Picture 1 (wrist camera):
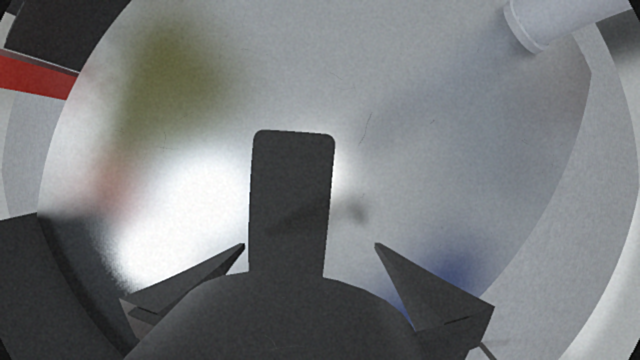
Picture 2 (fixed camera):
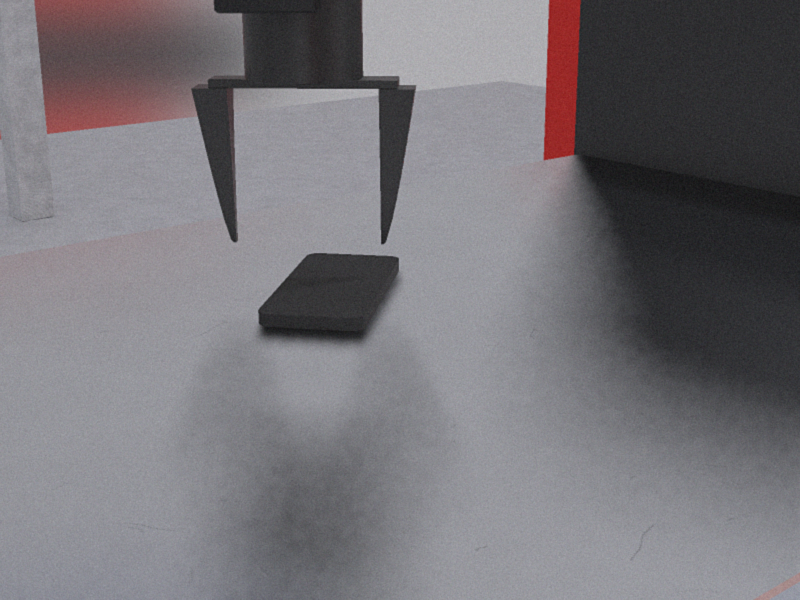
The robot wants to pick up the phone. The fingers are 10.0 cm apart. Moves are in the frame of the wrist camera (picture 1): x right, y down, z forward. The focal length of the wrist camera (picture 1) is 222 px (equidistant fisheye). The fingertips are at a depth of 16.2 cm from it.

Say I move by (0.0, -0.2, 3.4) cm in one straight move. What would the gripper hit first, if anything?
The phone
